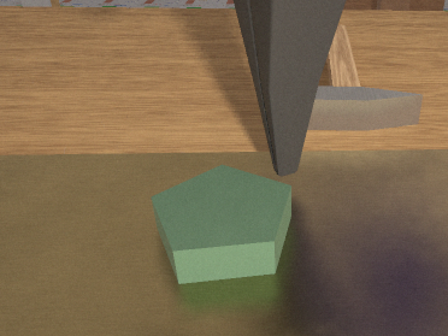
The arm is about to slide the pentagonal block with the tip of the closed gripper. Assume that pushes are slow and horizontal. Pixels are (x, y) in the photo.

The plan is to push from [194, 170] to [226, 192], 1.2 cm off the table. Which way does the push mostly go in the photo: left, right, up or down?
right

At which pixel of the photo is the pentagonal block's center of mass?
[224, 220]

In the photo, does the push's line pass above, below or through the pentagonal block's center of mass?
Above it

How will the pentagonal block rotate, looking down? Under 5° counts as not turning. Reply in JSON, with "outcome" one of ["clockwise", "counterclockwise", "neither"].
{"outcome": "clockwise"}
